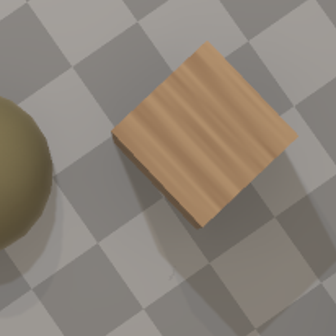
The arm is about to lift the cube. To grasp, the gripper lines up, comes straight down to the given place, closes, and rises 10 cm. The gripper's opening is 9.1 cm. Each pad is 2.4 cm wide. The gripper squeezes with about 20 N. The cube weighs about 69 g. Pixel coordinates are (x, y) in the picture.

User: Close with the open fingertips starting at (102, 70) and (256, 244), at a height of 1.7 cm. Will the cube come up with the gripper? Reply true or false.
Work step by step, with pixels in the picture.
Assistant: Way in: clear.
The fingers overlap it by 3.2 cm from their tips.
Width at the pads: 5.0 cm
Once gripped, the pads press on it about 10° from head-on.
Weight: about 69 g
Center of mass: (201, 139), 1.1 cm horizontally from the middle of where it's gripped
The pads can hold that.
Answer: true
